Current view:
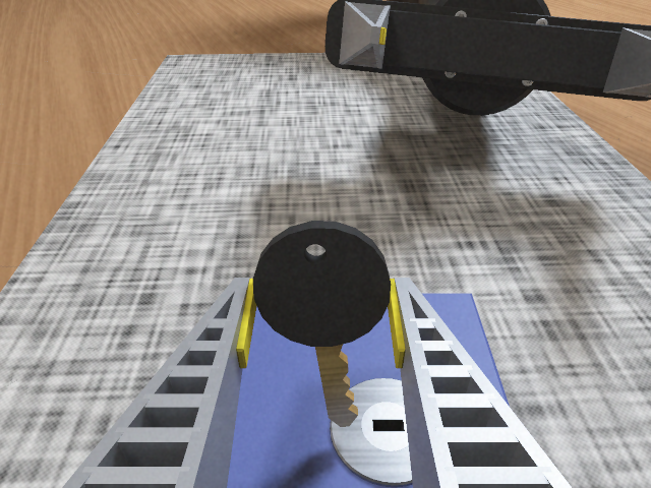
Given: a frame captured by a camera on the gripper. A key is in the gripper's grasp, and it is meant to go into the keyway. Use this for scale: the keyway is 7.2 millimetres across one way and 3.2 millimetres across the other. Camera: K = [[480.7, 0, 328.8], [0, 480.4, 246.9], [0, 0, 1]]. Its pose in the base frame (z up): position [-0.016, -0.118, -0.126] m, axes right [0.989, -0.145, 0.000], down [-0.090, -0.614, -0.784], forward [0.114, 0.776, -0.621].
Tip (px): (344, 422)
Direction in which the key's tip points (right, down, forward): [0.14, 0.89, 0.43]
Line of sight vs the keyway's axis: 32°
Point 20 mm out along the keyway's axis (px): (395, 372)
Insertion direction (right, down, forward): [0.00, 0.78, 0.62]
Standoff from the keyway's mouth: 4.9 mm
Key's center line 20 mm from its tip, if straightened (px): (346, 365)
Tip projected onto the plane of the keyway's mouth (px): (344, 434)
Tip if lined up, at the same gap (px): (390, 413)
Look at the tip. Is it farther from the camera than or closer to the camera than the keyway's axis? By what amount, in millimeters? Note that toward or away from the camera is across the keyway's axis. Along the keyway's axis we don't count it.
3.6 mm closer
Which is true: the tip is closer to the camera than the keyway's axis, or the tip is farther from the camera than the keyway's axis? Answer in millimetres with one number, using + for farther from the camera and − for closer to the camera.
-3.6
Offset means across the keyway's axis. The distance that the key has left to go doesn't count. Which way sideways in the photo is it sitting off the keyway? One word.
left
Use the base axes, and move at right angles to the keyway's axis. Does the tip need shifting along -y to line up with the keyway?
No
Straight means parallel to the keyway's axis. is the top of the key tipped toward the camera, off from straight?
no
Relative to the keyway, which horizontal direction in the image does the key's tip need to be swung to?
Left
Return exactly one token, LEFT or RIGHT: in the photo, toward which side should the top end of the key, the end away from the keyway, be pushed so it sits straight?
RIGHT
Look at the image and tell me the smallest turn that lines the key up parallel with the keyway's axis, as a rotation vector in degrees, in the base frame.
[14, 6, 0]
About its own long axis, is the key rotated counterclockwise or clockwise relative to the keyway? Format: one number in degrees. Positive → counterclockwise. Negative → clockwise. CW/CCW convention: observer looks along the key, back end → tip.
0
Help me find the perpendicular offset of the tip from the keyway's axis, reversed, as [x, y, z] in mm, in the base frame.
[10.5, 0.7, 0.0]
